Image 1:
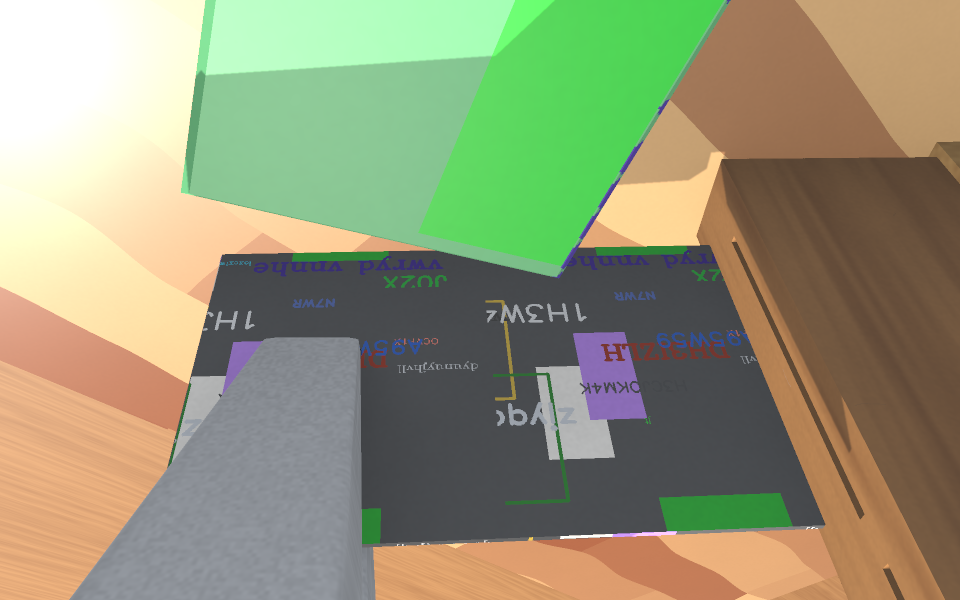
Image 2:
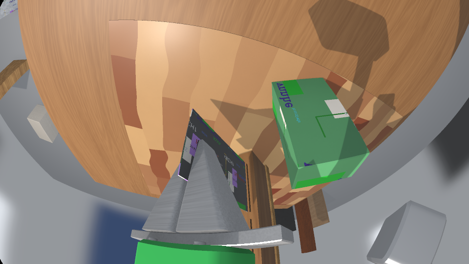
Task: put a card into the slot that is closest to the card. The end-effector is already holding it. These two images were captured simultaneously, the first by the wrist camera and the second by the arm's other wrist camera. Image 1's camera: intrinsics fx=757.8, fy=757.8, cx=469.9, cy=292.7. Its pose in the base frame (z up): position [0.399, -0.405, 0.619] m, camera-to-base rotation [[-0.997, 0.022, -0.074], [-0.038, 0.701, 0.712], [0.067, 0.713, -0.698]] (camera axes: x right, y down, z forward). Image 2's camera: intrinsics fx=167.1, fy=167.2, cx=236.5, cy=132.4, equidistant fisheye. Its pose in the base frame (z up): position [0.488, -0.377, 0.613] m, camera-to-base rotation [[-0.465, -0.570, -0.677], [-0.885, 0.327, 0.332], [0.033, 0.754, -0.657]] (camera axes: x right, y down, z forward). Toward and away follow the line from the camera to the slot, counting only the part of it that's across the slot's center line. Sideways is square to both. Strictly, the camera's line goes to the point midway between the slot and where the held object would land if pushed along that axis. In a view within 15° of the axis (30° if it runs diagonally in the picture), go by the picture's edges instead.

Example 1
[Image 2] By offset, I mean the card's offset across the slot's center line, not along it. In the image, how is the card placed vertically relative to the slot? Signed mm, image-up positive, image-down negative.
-1 mm
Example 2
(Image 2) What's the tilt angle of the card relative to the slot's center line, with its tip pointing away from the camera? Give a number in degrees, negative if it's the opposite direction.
-1
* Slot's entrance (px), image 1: (787, 355)
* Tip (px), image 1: (758, 364)
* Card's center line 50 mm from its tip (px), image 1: (434, 373)
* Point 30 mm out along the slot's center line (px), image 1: (596, 361)
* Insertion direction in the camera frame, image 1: [1.00, -0.02, 0.07]
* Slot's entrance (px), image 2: (248, 185)
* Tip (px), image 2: (246, 185)
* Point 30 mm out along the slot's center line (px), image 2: (234, 174)
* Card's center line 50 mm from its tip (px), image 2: (217, 163)
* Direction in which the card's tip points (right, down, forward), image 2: [0.48, 0.57, 0.67]
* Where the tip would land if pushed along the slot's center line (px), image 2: (248, 187)
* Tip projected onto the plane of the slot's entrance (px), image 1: (788, 363)
